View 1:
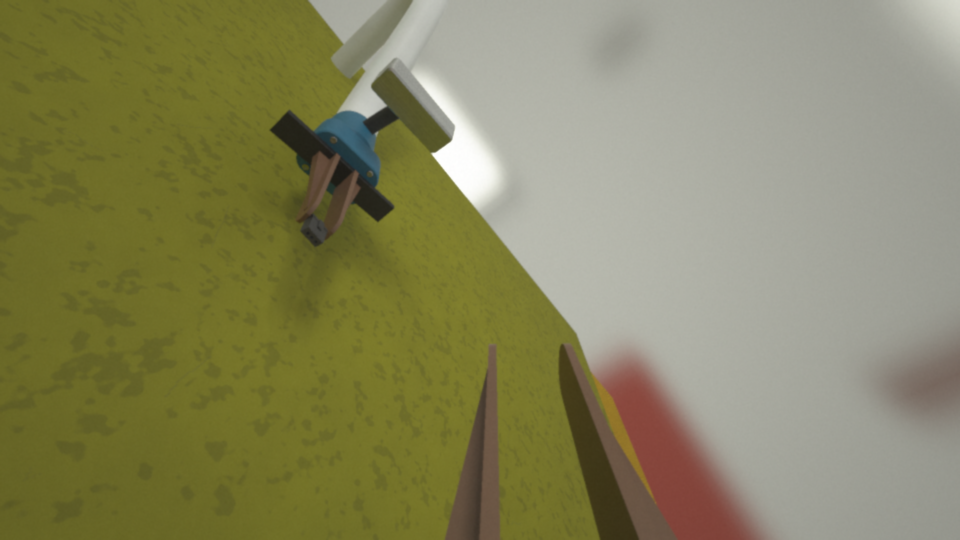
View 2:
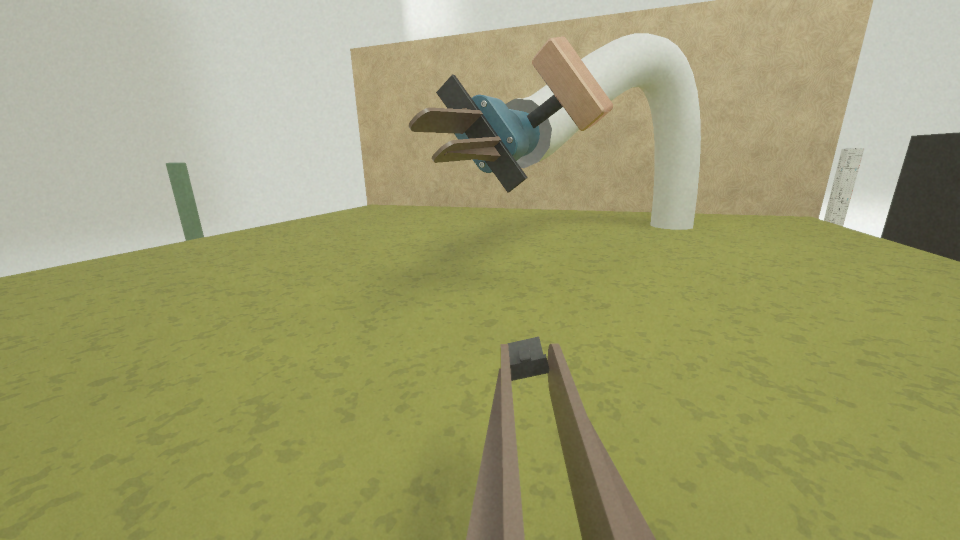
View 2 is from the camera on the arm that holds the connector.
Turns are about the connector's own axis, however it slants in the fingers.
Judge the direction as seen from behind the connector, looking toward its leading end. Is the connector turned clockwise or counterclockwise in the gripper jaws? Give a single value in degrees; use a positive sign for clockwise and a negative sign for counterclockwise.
-14
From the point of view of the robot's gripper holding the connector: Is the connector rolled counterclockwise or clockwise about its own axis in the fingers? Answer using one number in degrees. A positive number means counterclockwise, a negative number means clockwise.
14
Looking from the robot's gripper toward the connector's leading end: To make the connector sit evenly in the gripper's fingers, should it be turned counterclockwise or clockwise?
clockwise
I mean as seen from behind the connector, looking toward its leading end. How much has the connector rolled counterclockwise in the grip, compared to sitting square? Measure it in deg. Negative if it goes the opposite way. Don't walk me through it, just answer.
14
